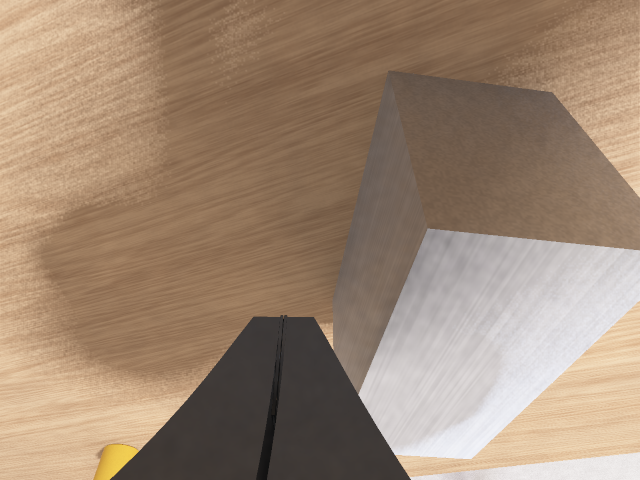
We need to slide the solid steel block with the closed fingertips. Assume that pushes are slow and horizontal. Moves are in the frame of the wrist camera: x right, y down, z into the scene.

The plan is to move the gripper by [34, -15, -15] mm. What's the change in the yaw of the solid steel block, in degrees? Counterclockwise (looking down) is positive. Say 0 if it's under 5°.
-25

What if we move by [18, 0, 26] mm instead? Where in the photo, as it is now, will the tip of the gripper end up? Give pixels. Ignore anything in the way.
[345, 309]

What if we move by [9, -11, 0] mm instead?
[317, 282]

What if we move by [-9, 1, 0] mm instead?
[252, 327]

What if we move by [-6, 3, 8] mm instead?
[264, 329]
